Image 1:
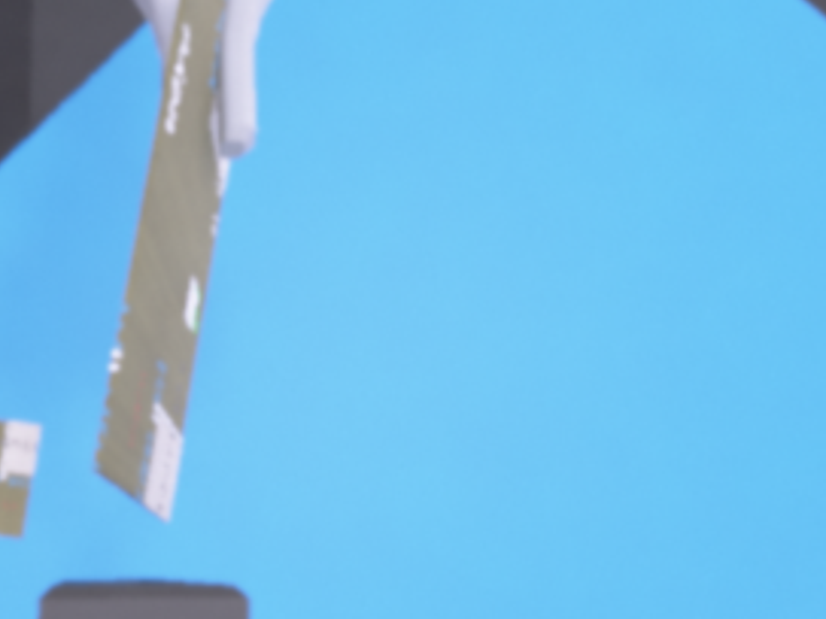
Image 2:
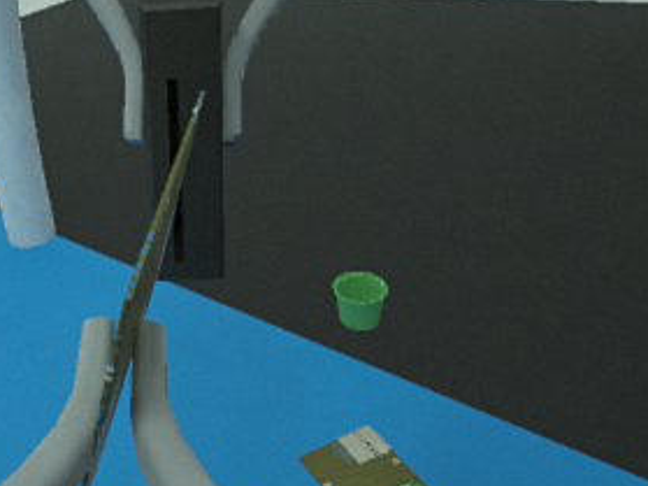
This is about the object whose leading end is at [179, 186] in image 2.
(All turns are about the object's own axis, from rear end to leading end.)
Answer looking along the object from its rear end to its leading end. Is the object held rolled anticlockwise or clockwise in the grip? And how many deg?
8° clockwise

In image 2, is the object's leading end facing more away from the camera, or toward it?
Away

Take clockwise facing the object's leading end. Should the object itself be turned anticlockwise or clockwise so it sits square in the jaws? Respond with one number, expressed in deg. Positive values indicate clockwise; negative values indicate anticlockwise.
8

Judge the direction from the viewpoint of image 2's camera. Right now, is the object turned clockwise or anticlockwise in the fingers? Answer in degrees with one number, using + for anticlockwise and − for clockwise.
-8

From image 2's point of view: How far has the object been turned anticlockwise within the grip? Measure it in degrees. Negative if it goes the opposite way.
-8
